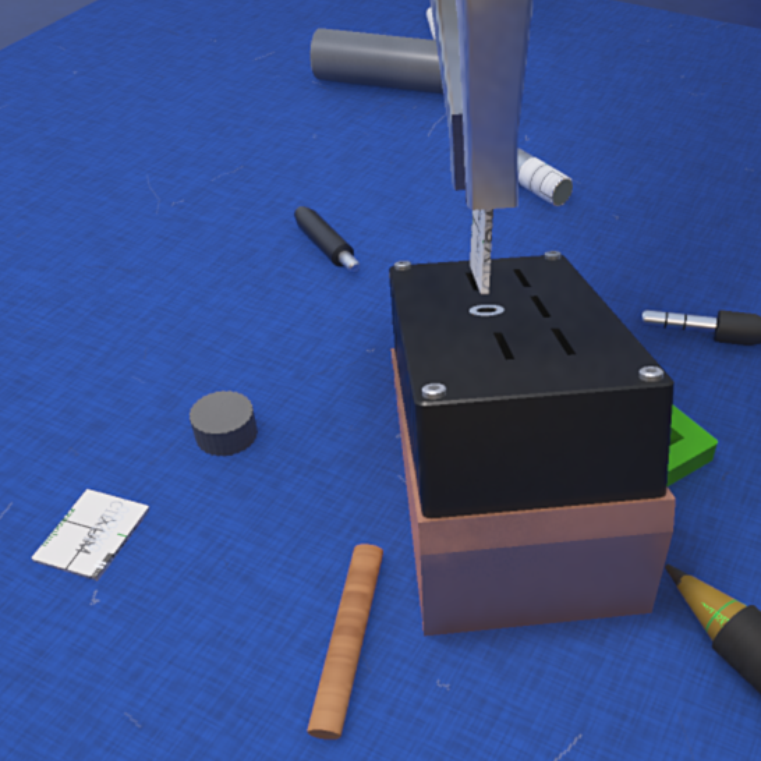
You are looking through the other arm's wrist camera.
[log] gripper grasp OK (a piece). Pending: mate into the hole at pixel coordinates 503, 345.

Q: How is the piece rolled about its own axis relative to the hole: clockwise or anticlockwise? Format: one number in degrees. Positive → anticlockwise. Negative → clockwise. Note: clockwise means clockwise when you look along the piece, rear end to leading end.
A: 0.0

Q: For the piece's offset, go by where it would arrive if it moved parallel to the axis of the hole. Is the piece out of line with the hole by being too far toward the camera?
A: No

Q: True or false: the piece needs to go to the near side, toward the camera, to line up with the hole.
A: True

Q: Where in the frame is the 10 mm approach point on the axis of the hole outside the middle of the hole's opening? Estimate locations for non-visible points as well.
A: [502, 312]

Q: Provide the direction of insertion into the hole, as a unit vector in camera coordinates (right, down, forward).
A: [0.04, 0.88, 0.47]

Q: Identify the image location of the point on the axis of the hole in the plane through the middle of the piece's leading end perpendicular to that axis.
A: [502, 280]

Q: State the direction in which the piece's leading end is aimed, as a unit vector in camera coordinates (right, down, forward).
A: [-0.04, 0.85, 0.53]

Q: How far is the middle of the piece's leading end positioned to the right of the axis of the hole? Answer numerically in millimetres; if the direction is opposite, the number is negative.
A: -7

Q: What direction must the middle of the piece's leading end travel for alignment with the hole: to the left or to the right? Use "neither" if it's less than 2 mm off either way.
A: right

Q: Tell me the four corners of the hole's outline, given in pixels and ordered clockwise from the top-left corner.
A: [493, 332], [501, 332], [515, 359], [505, 360]

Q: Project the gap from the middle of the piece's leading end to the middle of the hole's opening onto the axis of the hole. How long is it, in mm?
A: 19 mm

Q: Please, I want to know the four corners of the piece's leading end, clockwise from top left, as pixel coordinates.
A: [470, 265], [477, 265], [488, 294], [480, 294]

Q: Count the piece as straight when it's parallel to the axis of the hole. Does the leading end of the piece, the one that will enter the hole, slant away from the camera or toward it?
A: away

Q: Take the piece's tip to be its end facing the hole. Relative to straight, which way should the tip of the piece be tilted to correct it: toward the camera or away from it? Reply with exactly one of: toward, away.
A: toward

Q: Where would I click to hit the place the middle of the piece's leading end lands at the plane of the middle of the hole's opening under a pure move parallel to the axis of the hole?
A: [480, 343]

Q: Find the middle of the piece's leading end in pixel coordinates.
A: [478, 279]

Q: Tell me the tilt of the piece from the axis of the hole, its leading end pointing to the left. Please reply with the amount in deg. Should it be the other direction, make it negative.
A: 4.8

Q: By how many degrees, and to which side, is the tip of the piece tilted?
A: 4.8° to the left

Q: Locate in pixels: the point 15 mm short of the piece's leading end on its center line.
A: [481, 227]

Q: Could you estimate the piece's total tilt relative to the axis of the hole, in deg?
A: 6.1°
